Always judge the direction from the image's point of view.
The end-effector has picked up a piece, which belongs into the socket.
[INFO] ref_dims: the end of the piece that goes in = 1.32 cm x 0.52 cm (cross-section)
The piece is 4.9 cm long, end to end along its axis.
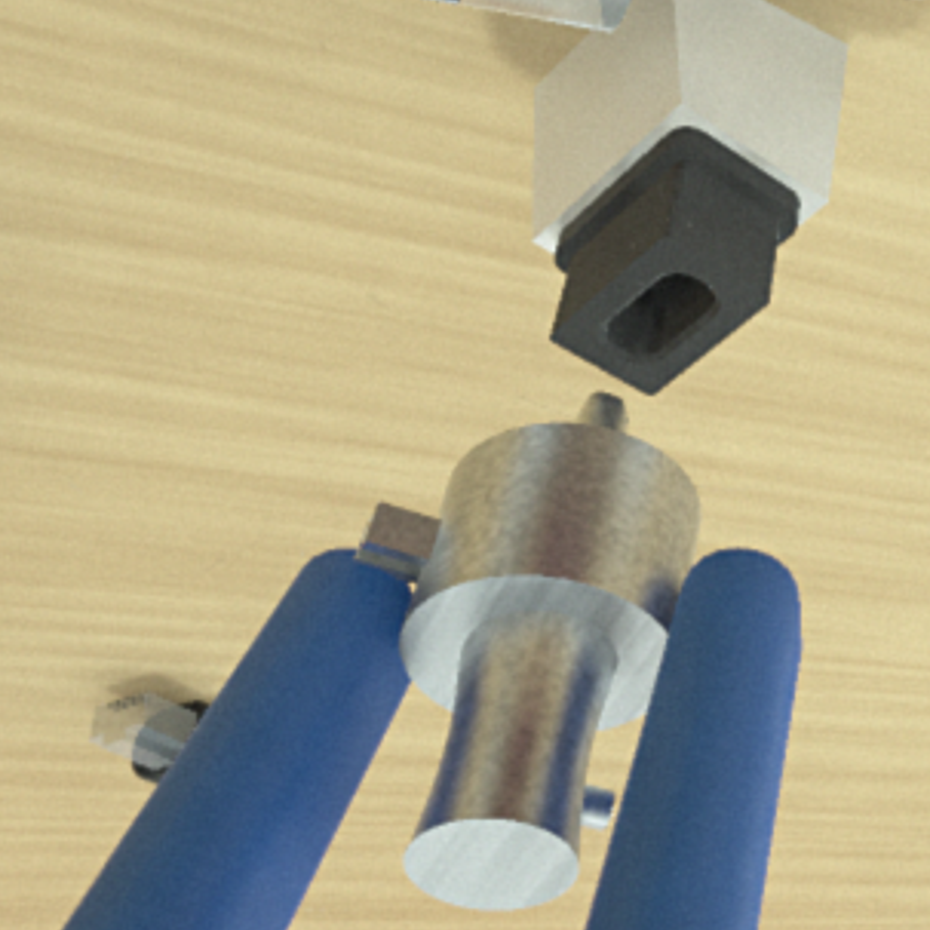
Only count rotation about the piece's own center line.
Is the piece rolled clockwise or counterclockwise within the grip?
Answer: clockwise
